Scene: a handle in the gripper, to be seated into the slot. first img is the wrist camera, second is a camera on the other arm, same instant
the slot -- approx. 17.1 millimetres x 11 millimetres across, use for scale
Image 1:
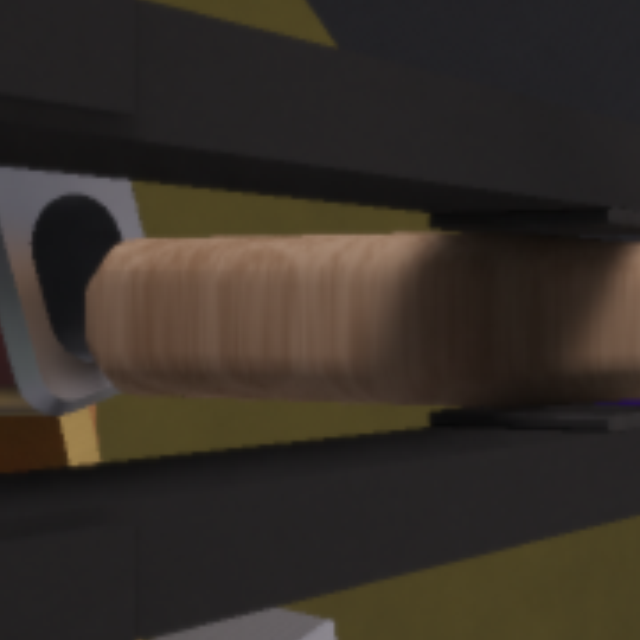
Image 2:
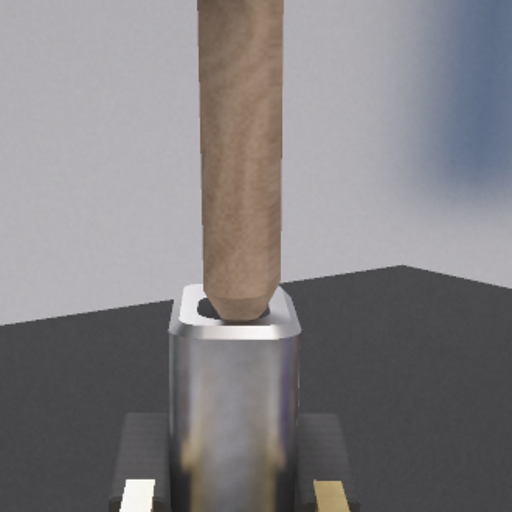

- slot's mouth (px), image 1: [86, 277]
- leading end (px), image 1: [109, 317]
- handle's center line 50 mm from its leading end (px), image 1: [523, 320]
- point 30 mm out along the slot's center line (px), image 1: [326, 268]
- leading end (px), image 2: [243, 312]
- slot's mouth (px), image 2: [233, 307]
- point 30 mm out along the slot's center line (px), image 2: [236, 96]
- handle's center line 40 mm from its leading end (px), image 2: [241, 14]
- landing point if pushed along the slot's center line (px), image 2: [242, 314]
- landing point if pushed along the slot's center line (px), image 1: [107, 317]
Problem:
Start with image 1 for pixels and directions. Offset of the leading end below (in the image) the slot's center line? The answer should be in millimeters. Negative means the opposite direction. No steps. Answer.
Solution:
4.1
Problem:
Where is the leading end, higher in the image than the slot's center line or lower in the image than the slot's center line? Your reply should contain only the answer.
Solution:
lower
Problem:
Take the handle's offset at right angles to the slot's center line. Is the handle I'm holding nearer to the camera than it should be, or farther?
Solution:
It's farther than it should be.
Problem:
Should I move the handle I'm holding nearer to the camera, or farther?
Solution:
I should move it nearer.
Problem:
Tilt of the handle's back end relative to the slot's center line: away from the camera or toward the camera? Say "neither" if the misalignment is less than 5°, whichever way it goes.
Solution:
neither
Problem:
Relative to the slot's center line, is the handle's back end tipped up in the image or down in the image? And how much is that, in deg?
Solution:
down, 1°
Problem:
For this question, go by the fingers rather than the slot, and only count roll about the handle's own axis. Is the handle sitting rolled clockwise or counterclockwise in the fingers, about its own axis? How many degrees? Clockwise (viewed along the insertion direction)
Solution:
counterclockwise, 1°
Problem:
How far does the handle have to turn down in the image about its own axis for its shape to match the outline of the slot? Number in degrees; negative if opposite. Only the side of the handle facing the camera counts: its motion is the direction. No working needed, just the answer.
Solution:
15
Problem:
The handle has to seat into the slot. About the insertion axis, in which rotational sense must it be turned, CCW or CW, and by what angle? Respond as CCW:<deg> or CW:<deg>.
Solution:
CCW:15
